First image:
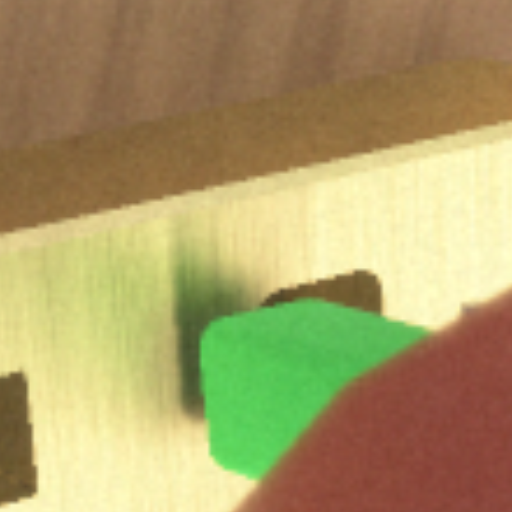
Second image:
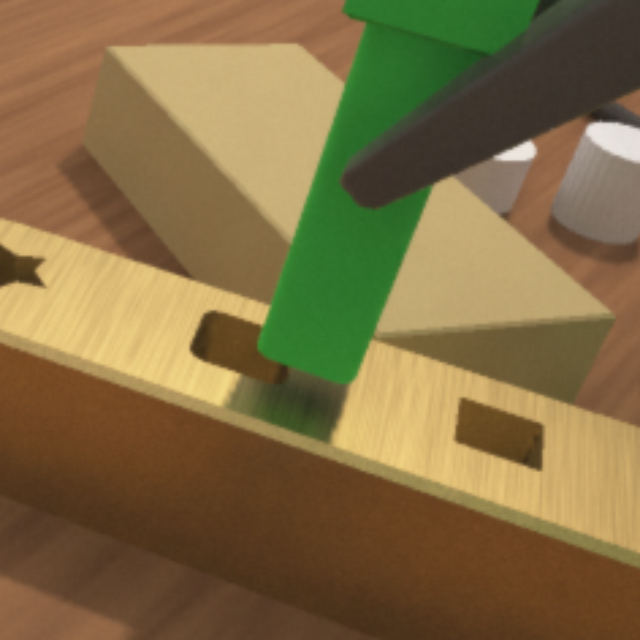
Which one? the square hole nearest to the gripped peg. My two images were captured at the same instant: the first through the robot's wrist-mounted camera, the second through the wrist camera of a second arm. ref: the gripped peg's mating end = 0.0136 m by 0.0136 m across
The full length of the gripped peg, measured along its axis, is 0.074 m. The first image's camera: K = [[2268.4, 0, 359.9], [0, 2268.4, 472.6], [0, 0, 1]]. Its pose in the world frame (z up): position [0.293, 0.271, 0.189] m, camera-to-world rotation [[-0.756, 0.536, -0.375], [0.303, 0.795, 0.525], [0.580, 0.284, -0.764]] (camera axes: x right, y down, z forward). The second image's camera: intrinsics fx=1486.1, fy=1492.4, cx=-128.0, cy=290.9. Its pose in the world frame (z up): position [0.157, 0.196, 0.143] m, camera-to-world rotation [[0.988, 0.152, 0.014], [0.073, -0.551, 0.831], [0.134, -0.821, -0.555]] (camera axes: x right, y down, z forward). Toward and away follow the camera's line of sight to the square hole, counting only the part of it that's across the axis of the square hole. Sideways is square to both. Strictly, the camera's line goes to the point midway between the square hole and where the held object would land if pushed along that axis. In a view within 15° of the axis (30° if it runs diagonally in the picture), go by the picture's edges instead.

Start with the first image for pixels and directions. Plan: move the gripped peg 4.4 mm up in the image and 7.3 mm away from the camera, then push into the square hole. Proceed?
Not yet. Tilt the gripped peg's tail end 4° down in the image and 3° away from the camera, pivoting on its tip. Then make that move, and guide it straight in.
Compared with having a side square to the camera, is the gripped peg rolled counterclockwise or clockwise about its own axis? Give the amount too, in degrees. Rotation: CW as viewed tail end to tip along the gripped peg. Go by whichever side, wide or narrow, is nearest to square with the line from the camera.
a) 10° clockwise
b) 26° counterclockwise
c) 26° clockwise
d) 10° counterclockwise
b
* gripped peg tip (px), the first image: (270, 384)
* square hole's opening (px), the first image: (322, 353)
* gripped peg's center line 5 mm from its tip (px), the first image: (302, 394)
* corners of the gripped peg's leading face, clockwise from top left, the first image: (196, 323), (328, 293), (340, 442), (211, 476)
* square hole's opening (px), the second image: (244, 346)
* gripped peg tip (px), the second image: (313, 342)
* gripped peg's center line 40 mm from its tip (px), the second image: (405, 91)
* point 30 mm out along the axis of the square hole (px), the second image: (307, 160)
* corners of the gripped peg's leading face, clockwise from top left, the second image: (275, 298), (371, 331), (352, 388), (253, 353)
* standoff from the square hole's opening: 4.4 mm
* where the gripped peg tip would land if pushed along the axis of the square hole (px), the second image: (303, 367)
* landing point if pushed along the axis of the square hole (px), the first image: (243, 371)
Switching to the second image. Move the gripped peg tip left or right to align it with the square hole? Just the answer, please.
left
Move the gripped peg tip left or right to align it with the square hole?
left
